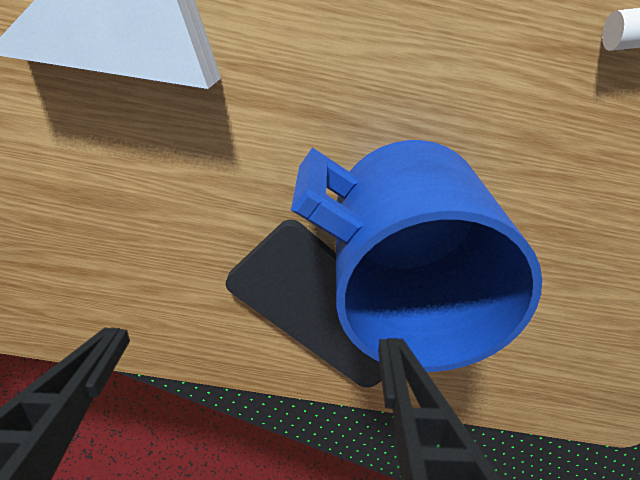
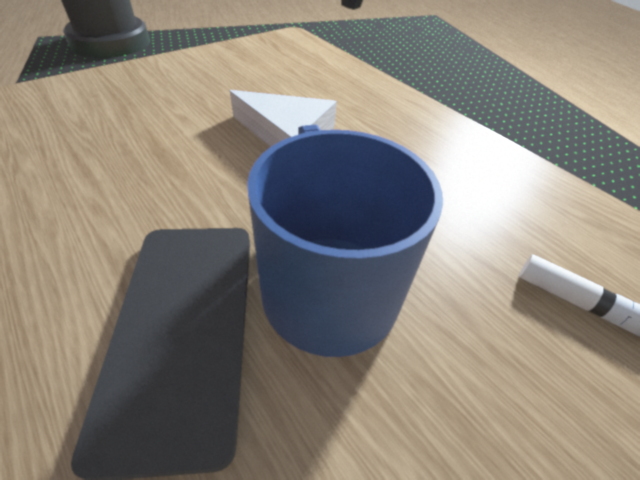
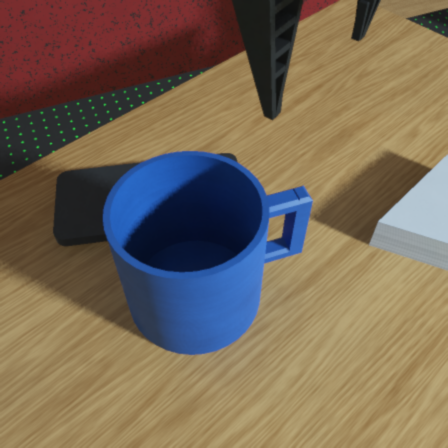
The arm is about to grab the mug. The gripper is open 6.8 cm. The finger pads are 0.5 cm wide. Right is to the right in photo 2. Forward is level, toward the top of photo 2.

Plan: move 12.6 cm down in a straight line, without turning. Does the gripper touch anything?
Yes.
